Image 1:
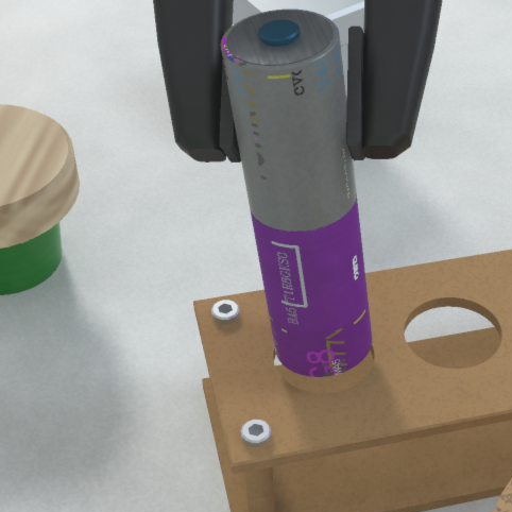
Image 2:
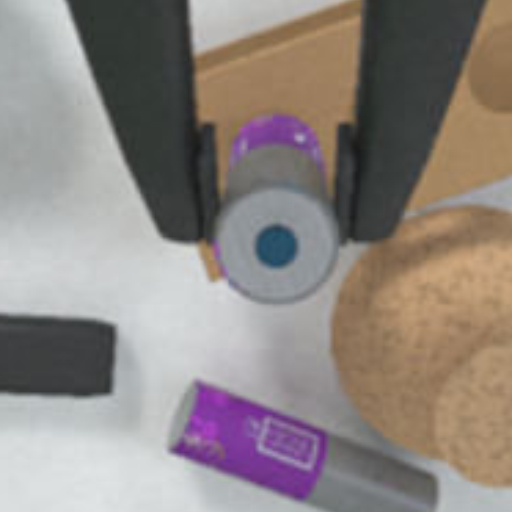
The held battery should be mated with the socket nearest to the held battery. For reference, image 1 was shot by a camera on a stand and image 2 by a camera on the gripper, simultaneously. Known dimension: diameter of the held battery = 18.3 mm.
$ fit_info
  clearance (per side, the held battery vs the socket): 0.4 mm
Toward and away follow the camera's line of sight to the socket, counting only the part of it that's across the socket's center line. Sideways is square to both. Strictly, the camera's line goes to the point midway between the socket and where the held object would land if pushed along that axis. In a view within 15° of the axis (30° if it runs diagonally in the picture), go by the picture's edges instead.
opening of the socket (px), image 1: (324, 354)
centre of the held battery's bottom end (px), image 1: (323, 344)
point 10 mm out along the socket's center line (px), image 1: (323, 318)
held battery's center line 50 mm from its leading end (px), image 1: (291, 119)
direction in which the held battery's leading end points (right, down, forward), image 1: [0.05, 0.74, 0.67]
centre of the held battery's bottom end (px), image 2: (276, 159)
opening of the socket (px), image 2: (274, 154)
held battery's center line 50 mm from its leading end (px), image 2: (276, 220)
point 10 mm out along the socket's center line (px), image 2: (279, 167)
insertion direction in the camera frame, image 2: [-0.09, -0.31, 0.94]
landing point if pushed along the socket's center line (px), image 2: (274, 155)
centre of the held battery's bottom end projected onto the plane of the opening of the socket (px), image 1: (323, 355)
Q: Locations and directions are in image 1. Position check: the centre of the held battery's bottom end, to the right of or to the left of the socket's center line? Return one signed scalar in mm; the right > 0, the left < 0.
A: 0
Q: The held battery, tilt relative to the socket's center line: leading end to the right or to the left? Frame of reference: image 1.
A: right
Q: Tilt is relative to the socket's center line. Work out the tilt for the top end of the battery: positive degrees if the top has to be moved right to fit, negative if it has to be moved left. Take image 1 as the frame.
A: +6°
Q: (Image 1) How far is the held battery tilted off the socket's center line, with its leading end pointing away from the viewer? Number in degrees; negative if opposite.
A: -4
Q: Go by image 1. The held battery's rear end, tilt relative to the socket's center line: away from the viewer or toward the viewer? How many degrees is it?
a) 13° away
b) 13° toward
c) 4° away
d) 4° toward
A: c
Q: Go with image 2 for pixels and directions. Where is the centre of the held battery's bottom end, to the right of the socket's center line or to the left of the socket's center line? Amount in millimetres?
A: 0 mm
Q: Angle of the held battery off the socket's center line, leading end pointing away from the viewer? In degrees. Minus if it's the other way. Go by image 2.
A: 5
